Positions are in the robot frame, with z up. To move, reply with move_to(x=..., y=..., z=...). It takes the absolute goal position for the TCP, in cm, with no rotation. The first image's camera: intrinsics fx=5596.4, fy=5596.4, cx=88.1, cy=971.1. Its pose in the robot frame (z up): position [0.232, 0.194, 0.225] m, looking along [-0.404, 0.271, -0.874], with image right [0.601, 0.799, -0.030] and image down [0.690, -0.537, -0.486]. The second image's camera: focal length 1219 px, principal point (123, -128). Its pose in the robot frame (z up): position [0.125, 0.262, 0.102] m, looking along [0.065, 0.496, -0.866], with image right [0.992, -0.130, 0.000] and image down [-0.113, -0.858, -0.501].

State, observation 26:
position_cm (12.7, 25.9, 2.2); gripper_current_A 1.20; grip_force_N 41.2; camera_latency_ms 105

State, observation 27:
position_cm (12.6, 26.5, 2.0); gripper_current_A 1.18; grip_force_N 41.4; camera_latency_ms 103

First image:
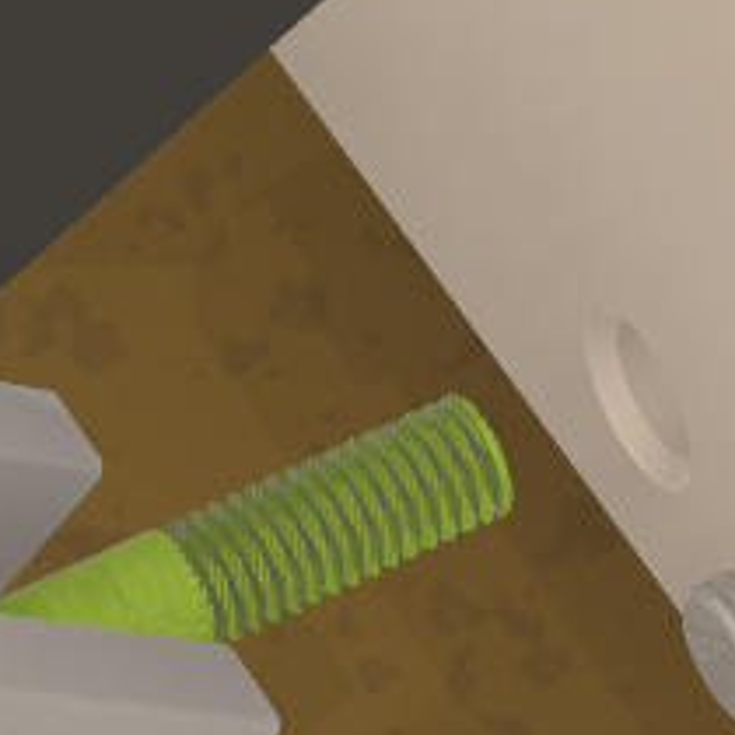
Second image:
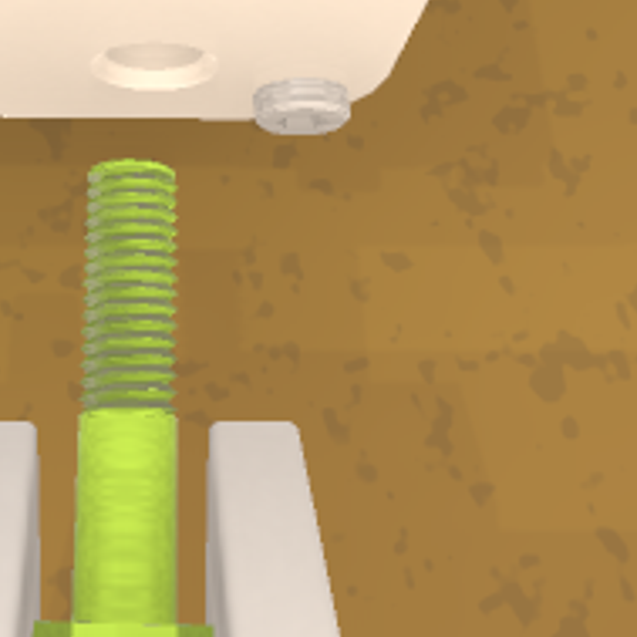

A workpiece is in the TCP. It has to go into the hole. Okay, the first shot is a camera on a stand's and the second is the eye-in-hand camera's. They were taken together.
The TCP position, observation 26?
(12.7, 25.9, 2.2)

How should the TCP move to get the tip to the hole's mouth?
move_to(x=12.8, y=27.2, z=2.1)
